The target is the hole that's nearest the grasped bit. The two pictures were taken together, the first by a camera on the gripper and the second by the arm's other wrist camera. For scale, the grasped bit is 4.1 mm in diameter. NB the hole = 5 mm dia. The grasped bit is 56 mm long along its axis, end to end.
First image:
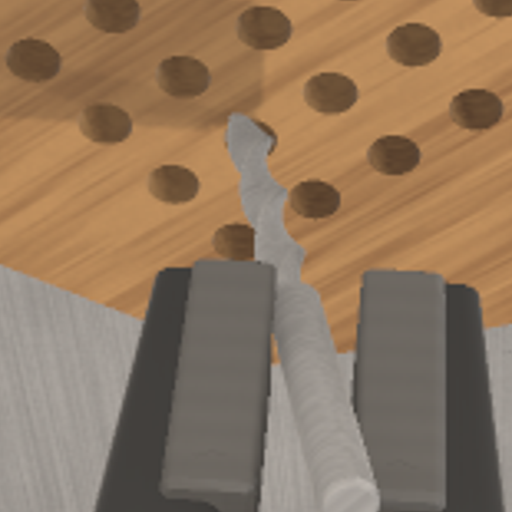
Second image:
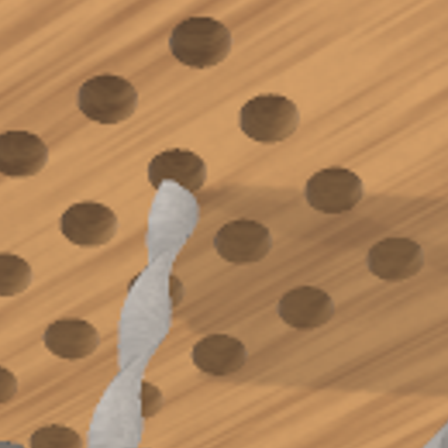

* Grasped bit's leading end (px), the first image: [246, 128]
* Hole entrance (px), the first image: [250, 139]
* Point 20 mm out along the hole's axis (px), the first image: [230, 304]
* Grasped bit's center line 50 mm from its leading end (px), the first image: [334, 455]
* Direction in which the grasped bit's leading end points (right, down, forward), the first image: [-0.21, -0.30, 0.93]
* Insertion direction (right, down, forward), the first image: [0.00, -0.56, 0.83]
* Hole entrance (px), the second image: [177, 172]
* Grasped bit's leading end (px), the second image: [179, 193]
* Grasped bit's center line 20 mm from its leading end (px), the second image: [123, 401]
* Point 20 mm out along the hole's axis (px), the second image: [175, 338]
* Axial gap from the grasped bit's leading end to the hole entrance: 0.5 mm
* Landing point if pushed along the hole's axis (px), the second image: [179, 189]
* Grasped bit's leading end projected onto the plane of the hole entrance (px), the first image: [246, 124]
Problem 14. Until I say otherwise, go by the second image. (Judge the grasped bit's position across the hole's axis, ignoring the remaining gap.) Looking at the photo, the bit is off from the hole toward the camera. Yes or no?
No
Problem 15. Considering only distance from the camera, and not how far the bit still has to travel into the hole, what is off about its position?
It is too far from the camera
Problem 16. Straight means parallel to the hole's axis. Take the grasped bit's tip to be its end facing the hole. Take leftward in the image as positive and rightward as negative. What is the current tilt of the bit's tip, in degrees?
-12°
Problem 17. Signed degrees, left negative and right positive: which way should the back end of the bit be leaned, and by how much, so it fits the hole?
+12°
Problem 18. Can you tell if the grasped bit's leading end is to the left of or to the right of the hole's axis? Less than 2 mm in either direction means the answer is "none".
none
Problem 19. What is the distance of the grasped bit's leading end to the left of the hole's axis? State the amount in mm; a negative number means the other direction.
-0.2
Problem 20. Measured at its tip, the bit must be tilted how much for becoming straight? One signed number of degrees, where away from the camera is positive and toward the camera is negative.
+16°
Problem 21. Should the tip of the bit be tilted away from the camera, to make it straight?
Yes
